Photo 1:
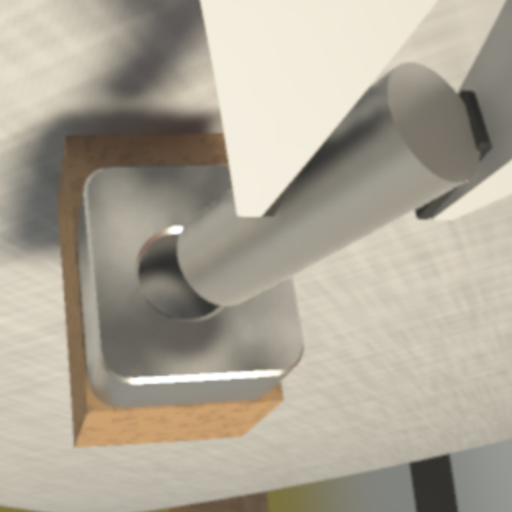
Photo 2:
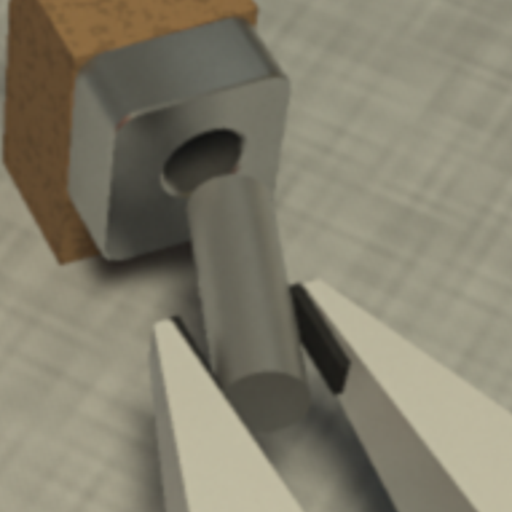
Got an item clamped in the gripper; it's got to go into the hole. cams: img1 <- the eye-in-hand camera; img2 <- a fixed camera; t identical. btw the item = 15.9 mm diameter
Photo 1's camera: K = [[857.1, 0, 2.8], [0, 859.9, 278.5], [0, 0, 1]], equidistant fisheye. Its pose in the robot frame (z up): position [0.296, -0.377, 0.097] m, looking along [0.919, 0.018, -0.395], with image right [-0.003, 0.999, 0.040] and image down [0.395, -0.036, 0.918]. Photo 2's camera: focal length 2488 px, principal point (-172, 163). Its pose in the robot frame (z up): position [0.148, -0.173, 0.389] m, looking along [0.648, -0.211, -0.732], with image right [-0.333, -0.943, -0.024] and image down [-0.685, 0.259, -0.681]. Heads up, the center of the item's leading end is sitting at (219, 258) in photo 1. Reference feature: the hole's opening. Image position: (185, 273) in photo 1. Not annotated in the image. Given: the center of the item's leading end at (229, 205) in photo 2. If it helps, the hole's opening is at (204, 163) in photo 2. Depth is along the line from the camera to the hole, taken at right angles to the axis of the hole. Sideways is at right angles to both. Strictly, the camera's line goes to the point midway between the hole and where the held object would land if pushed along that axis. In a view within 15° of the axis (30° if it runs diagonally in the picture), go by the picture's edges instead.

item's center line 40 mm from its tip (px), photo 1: (386, 153)
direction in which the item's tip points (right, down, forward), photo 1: [-0.33, 0.31, 0.89]
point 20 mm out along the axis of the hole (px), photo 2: (251, 236)
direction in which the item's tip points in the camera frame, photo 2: [0.00, -0.68, 0.74]
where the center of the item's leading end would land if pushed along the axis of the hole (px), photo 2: (195, 152)
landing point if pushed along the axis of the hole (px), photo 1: (200, 293)
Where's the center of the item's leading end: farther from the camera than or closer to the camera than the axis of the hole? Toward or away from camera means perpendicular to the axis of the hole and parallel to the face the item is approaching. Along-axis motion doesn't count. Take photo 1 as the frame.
closer
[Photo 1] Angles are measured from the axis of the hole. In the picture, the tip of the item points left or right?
left
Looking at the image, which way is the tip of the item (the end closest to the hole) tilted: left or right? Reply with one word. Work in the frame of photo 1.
left
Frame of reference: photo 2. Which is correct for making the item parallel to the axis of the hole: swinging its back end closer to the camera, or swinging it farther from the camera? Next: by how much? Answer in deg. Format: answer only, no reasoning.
farther, 13°
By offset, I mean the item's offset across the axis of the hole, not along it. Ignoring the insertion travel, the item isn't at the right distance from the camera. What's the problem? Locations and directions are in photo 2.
It's too close to the camera.
